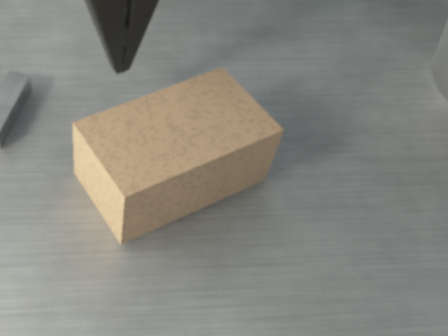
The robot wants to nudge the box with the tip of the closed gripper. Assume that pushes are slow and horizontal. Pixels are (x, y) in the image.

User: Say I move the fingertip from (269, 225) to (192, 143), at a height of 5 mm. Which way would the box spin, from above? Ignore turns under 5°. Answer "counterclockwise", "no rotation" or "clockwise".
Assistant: counterclockwise
